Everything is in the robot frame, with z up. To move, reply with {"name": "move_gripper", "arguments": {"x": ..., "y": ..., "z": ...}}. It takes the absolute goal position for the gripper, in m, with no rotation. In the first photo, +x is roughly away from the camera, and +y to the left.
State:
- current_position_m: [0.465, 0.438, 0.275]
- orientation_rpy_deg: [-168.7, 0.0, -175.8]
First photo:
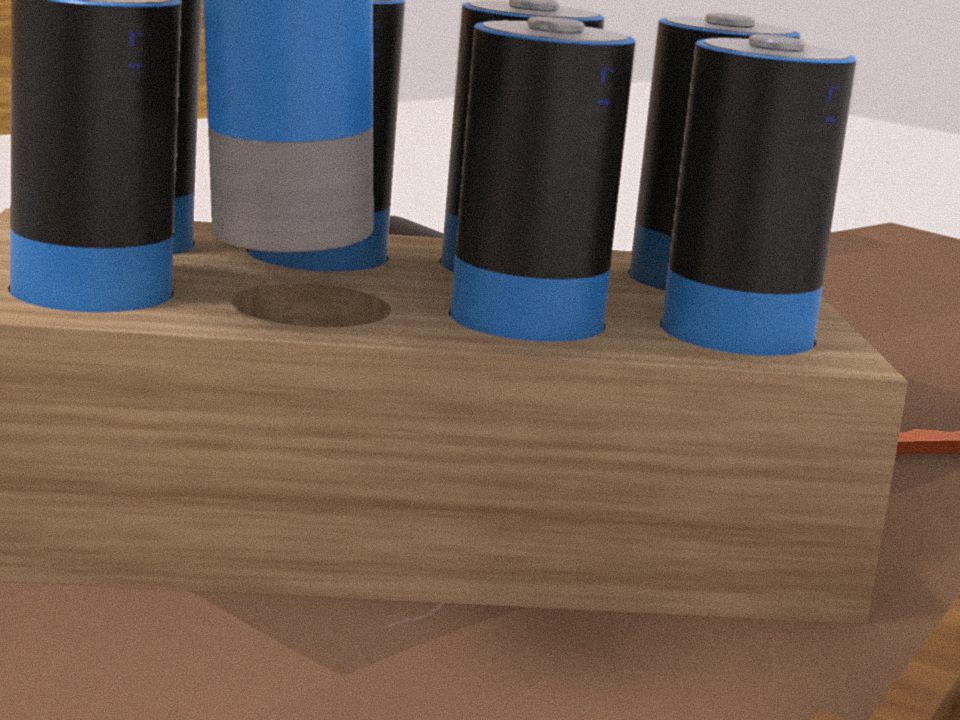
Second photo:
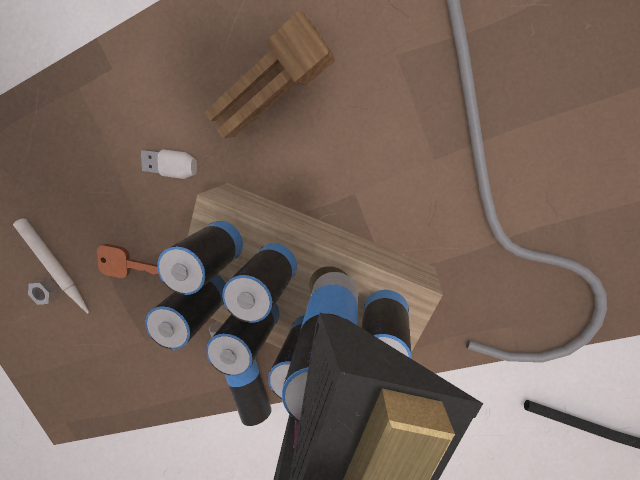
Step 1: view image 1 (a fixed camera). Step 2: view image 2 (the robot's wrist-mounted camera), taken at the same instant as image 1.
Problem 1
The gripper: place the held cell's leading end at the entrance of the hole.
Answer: {"name": "move_gripper", "arguments": {"x": 0.468, "y": 0.435, "z": 0.264}}
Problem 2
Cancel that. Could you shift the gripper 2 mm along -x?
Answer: {"name": "move_gripper", "arguments": {"x": 0.463, "y": 0.438, "z": 0.275}}
